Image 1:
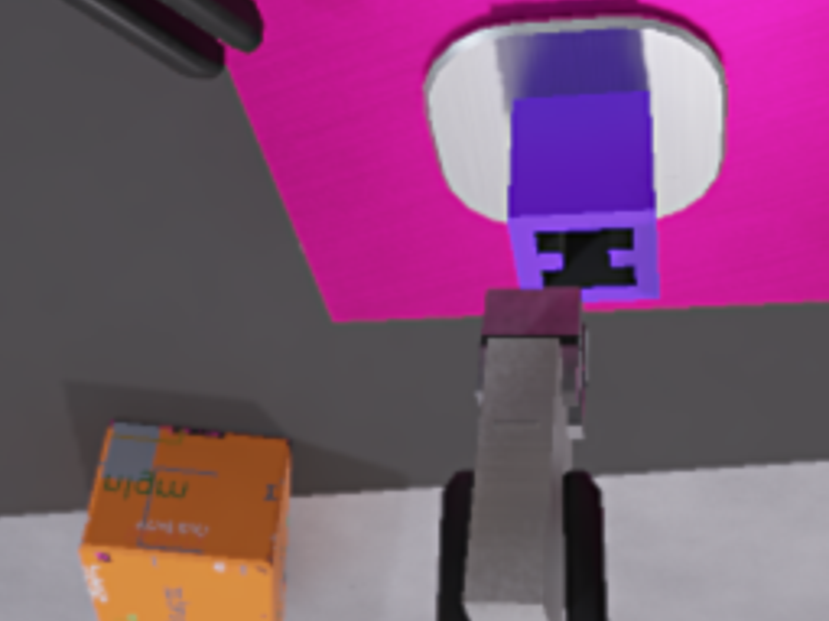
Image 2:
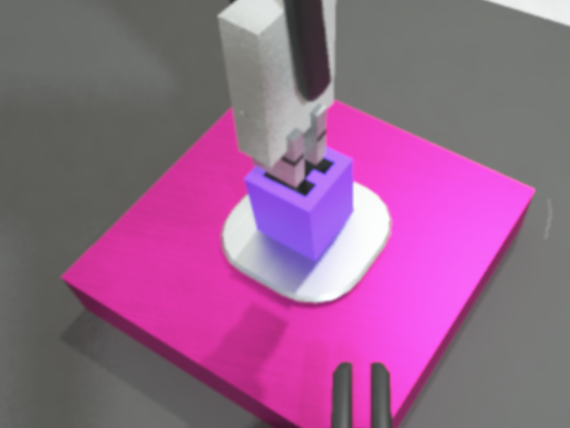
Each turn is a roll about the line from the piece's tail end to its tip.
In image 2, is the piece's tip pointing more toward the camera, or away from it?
Away
